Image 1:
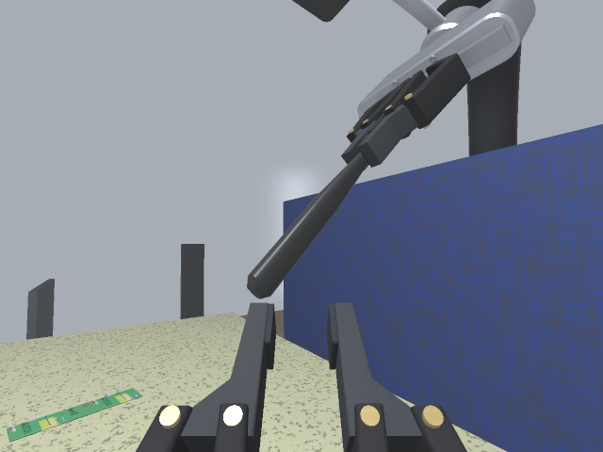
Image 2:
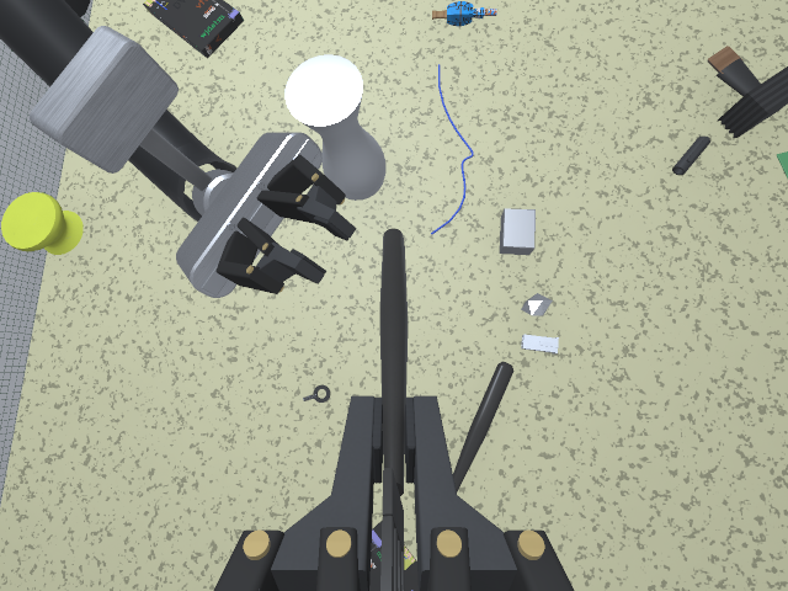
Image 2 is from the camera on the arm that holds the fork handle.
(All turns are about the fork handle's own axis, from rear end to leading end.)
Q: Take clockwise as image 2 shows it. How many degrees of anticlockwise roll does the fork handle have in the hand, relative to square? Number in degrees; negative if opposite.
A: 9
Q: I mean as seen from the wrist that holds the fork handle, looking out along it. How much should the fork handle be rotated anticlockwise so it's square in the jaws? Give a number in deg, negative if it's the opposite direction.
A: -9
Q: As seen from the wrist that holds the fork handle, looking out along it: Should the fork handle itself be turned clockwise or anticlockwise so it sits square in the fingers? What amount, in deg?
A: 9 degrees clockwise
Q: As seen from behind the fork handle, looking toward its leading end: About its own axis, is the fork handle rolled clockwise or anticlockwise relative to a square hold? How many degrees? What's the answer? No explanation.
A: 9 degrees anticlockwise
